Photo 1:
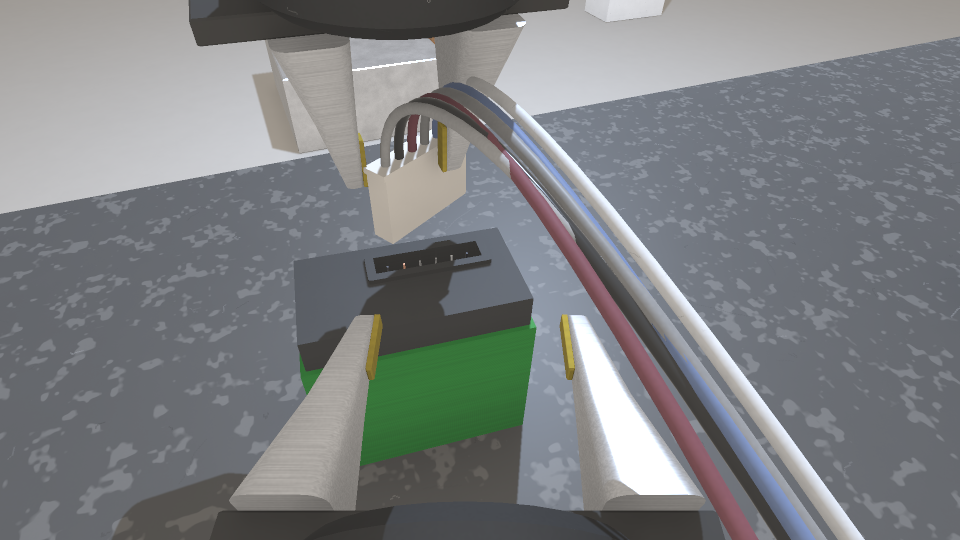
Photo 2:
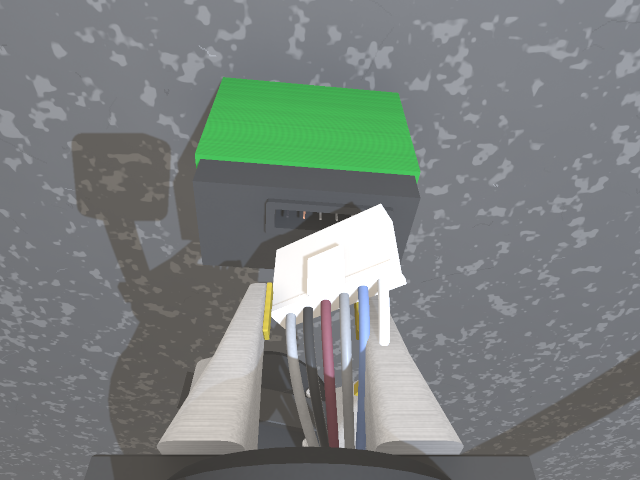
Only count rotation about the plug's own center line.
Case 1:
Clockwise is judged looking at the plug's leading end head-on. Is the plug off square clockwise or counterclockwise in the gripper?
Clockwise
